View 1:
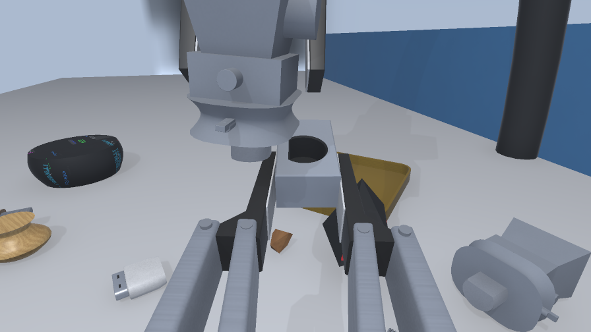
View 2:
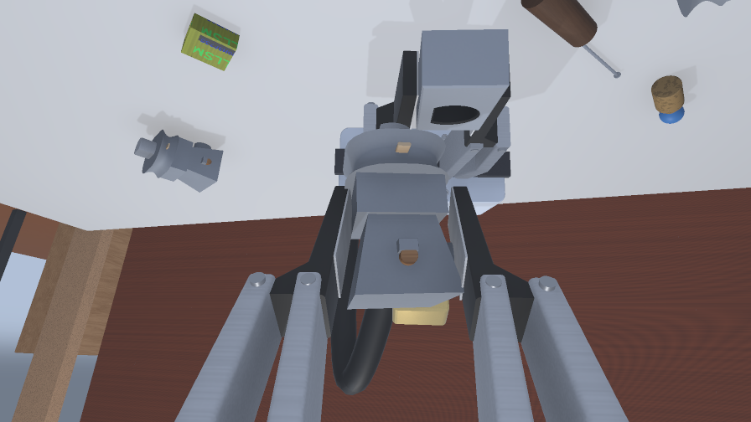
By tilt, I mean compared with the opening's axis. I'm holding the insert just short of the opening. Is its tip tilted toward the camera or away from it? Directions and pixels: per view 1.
Toward the camera.

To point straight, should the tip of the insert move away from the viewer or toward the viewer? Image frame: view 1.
away

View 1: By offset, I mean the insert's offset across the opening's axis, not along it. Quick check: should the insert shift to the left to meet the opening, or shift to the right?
It should shift to the right.

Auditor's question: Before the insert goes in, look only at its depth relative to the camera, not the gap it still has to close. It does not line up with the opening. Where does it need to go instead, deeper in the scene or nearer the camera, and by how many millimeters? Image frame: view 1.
Deeper in the scene, 9 mm

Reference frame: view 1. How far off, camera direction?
9 mm too close to the camera.

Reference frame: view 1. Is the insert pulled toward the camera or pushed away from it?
pulled

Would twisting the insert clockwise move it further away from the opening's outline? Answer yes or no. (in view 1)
Yes

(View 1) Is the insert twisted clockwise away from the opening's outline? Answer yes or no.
Yes

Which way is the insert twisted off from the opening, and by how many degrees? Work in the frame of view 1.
Clockwise, 11°

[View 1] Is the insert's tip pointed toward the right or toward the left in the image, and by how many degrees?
Toward the left, 4°

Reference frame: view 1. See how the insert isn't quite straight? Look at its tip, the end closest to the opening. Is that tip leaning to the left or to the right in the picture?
Left

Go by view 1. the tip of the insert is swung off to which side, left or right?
left
